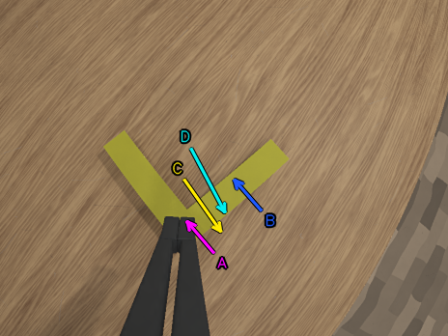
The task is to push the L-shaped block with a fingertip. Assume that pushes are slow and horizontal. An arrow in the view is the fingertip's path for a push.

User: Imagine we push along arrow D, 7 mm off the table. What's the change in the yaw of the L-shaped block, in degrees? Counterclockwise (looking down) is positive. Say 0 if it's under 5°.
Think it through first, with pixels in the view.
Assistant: The push goes from (191, 148) to (224, 211).
In the view, it goes mostly down.
The center of mass is at (192, 188).
The push's line passes right of the center of mass.
Pushing down, right of the center of mass, turns it clockwise.
Answer: -18
